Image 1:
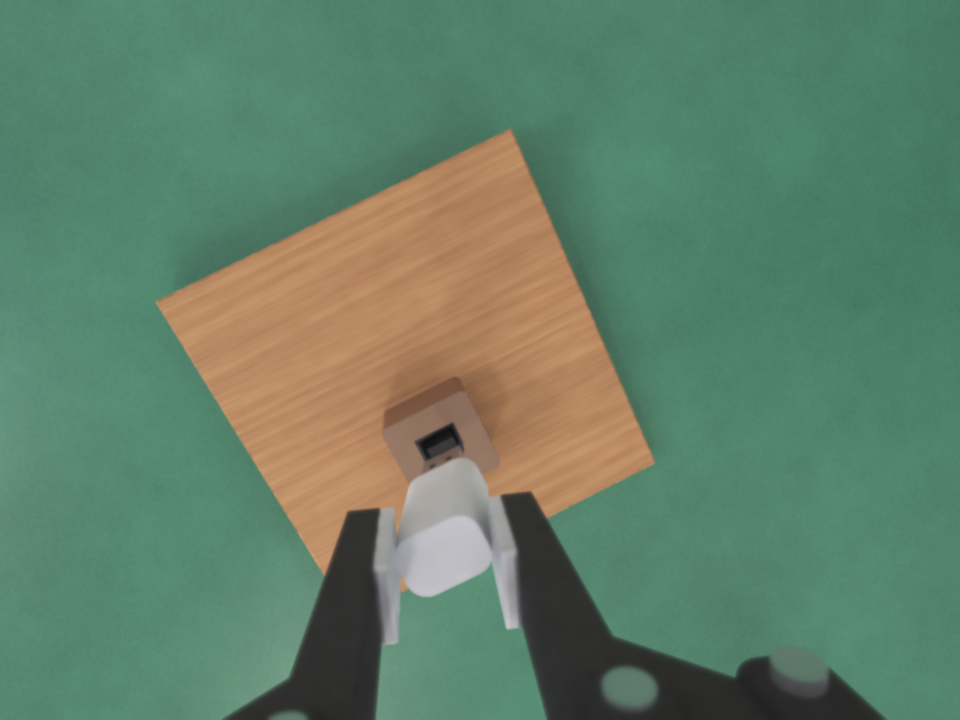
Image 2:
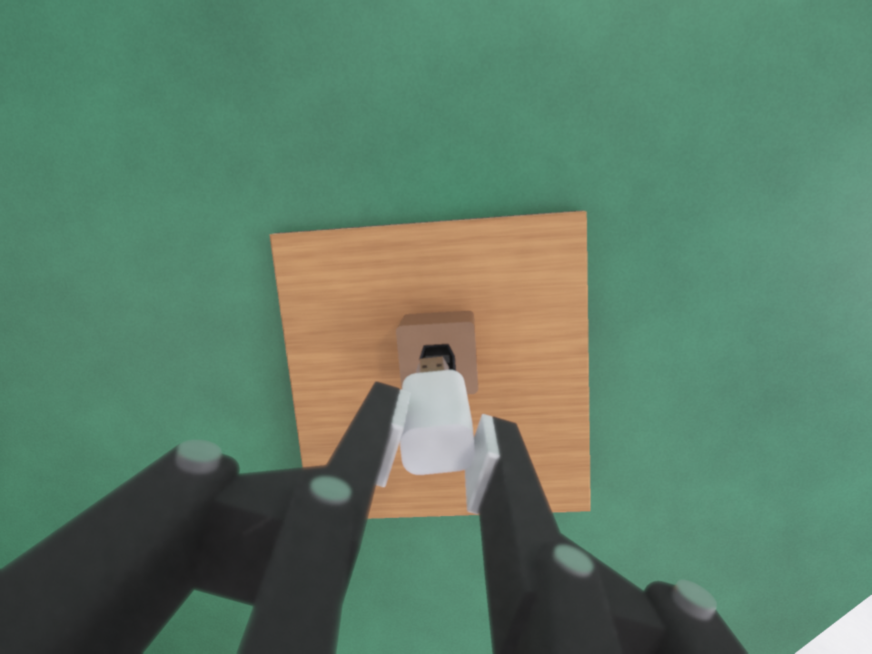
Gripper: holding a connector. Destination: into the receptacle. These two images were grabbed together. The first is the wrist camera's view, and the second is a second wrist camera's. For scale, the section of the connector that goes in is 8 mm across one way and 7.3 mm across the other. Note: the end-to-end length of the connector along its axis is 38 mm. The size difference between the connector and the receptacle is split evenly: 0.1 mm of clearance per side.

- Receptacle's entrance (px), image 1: (442, 448)
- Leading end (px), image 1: (449, 468)
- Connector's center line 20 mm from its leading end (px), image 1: (446, 507)
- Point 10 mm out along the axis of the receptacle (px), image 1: (446, 464)
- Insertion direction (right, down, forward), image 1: [-0.13, -0.20, 0.97]
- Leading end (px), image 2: (432, 371)
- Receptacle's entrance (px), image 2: (437, 360)
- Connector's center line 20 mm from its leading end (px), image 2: (435, 406)
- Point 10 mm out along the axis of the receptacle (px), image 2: (435, 372)
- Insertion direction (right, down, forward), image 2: [0.06, -0.24, 0.97]
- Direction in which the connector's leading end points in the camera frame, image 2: [-0.03, -0.31, 0.95]
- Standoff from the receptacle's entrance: 11.0 mm
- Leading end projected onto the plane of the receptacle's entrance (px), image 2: (435, 358)
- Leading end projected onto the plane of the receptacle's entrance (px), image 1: (445, 450)

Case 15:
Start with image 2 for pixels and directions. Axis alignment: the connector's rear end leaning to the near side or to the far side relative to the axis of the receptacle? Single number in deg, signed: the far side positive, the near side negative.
3

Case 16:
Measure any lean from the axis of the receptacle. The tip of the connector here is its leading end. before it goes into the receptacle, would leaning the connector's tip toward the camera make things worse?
yes

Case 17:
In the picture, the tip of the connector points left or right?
left

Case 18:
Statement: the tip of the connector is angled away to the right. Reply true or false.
false

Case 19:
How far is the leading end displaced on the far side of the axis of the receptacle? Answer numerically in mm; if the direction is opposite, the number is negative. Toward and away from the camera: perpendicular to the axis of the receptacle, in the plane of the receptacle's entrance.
-0.5

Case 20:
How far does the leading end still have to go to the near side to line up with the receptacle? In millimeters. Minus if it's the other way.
-0.5
